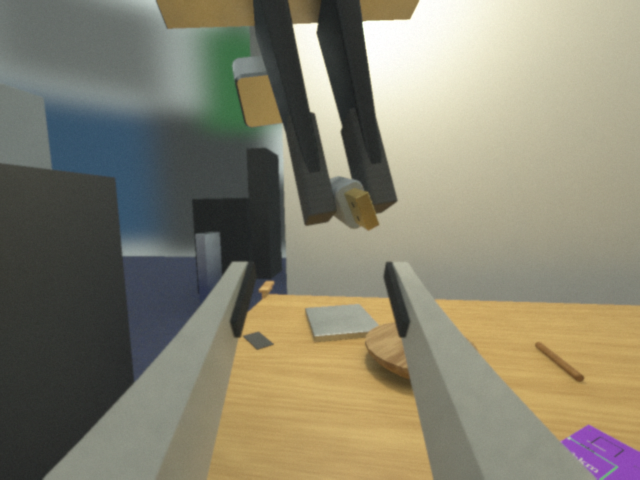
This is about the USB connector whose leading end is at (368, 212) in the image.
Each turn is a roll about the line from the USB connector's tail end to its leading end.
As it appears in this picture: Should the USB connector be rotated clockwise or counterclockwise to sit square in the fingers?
Clockwise
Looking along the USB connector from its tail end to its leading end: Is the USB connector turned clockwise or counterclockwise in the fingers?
Clockwise
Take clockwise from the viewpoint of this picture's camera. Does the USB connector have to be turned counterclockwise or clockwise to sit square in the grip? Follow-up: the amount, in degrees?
Clockwise, 17°
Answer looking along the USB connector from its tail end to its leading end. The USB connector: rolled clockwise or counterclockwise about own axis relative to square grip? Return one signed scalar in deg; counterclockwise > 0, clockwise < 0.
-17
